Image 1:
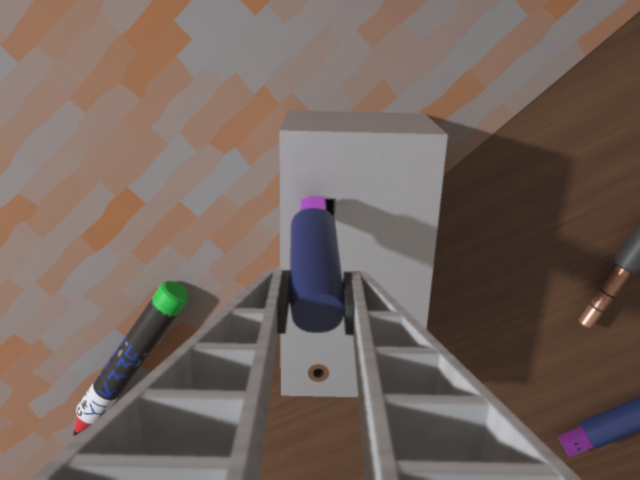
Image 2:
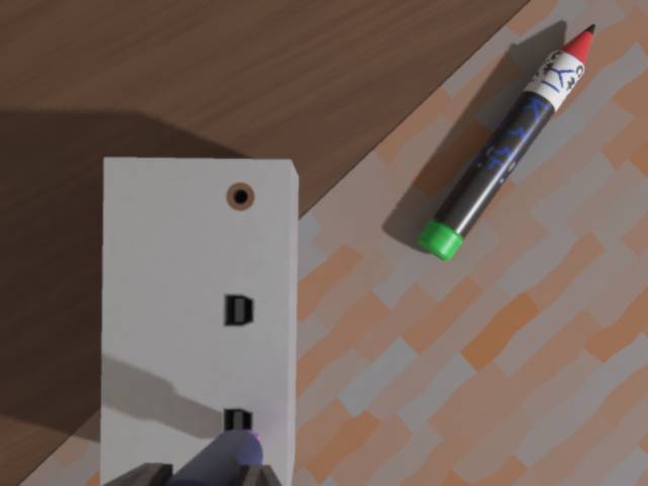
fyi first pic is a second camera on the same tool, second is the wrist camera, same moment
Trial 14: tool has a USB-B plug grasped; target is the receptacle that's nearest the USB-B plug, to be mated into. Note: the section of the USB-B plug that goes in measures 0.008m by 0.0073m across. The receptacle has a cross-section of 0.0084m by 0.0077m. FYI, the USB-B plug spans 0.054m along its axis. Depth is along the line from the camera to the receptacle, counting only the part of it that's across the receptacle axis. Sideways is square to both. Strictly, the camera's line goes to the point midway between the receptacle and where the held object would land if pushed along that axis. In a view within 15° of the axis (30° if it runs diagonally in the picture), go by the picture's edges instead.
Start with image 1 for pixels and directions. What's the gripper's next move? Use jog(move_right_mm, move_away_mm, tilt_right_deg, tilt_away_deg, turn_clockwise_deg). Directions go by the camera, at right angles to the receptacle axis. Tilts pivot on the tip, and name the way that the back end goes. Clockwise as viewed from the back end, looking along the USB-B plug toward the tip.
jog(3.3, 3.4, -3, -8, 0)
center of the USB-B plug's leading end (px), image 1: [312, 207]
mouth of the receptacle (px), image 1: [322, 211]
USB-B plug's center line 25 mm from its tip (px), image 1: [314, 248]
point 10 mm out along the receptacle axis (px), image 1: [322, 221]
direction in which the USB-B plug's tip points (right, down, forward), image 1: [-0.04, -0.50, 0.86]
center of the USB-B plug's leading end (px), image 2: [245, 444]
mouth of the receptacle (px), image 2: [237, 423]
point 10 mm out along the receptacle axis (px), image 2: [231, 436]
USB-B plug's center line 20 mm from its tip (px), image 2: [229, 463]
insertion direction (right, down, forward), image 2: [0.00, -0.01, 1.00]
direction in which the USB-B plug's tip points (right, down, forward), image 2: [0.05, 0.14, 0.99]
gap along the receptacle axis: 6.5 mm
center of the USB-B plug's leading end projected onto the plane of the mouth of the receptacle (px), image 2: [249, 436]
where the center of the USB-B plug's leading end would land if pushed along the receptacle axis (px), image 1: [312, 200]

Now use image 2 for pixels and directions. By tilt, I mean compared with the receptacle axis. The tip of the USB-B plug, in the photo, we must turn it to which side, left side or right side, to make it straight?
left

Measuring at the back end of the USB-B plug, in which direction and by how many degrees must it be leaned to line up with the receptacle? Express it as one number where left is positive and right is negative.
-6°
